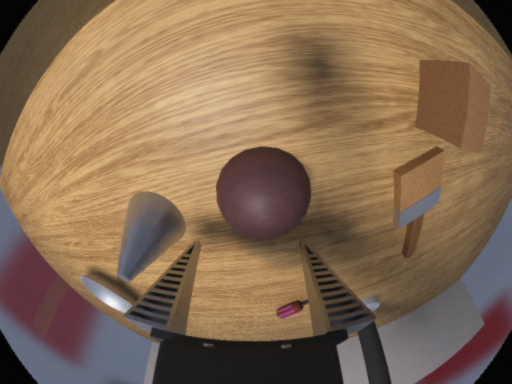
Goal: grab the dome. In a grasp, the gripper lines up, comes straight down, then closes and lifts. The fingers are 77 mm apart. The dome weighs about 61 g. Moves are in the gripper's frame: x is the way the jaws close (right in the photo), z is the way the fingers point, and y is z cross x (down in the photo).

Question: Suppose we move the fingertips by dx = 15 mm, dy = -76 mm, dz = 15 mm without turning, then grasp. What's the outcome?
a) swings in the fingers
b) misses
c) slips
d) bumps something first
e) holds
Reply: b

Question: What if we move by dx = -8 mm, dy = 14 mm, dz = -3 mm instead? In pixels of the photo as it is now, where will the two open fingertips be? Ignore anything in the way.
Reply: (194, 256) and (288, 258)

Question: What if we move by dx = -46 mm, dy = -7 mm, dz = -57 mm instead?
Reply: (117, 291) and (233, 313)
